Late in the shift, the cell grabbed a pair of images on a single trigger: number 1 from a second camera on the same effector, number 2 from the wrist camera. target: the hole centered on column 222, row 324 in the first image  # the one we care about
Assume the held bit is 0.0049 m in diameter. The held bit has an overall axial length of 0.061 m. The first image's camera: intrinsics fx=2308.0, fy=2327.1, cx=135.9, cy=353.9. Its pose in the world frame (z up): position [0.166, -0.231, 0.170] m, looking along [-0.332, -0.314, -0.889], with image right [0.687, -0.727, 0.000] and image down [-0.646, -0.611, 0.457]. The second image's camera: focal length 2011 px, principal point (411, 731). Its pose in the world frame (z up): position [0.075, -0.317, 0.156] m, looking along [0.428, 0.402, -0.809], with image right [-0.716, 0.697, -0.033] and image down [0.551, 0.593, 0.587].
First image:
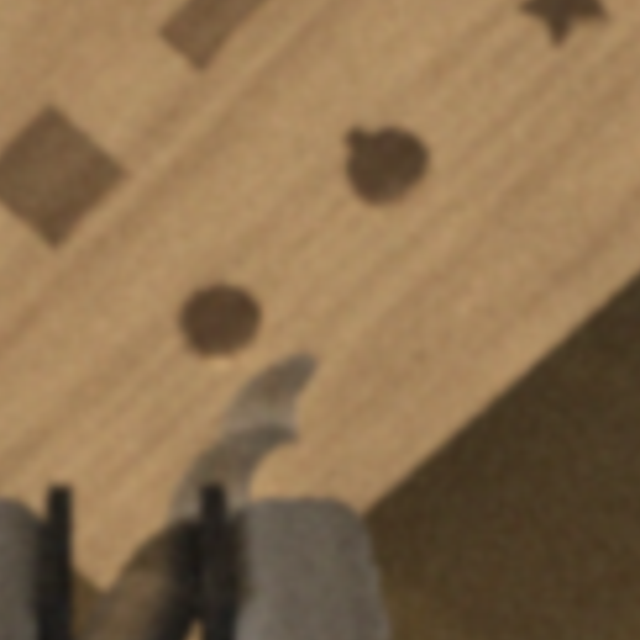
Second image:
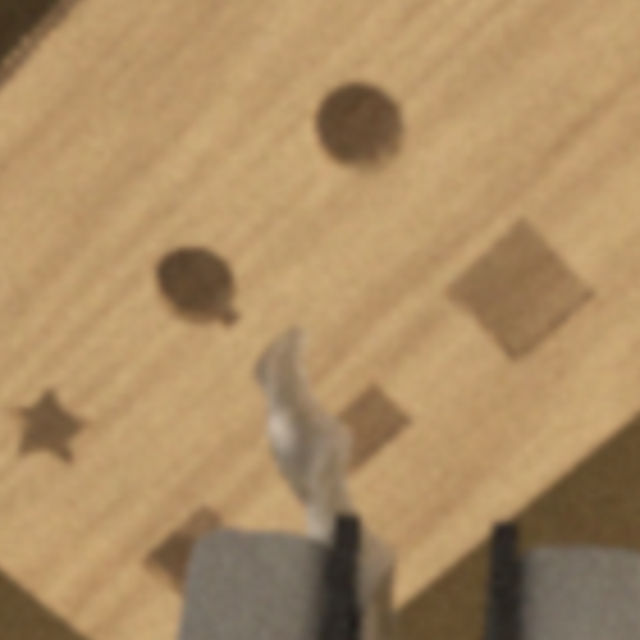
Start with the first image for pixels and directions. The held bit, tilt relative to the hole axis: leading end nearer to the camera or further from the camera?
Further
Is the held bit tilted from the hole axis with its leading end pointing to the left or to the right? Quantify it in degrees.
Right, 15°
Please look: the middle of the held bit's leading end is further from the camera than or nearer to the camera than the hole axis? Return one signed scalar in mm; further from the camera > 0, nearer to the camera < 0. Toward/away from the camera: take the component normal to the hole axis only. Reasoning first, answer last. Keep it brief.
The first image: leading end at (289, 379), hole at (222, 324)
The second image: leading end at (280, 354), hole at (356, 128)
Let g be the gap along the axis, d the offset away from the first image's camera, and s the offset to the right in the first image
s ≈ 4.2 mm
In the first image it looks 3.8 mm out along the axis: 0.45 g + 0.89 d - 0.02 s = 3.8
In the second image it looks 14.4 mm out along the axis: 0.33 g - 0.92 d + 0.22 s = 14.4
Solving: g = 22.0 mm, d = -6.8 mm
So: -6.8
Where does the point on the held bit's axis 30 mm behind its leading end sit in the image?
(169, 580)
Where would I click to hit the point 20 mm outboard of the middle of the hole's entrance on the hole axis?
(232, 460)
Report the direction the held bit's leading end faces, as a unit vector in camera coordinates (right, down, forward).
[0.27, -0.34, 0.90]
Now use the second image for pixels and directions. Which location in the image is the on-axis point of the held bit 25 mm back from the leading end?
(366, 598)
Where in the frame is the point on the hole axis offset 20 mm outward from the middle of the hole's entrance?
(339, 239)
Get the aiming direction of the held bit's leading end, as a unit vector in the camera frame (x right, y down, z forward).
[-0.23, -0.67, 0.71]
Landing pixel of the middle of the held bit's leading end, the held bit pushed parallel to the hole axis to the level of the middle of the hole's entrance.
(306, 222)
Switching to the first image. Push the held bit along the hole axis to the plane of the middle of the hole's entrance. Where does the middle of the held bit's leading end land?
(271, 236)
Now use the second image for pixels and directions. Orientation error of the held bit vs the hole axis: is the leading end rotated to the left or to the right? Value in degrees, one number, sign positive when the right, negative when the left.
-16
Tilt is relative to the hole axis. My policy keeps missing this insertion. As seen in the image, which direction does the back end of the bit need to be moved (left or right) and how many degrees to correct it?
Left, 16 degrees
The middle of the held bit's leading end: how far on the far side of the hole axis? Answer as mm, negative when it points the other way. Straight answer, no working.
+7.5
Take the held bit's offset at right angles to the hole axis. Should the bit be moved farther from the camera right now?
No
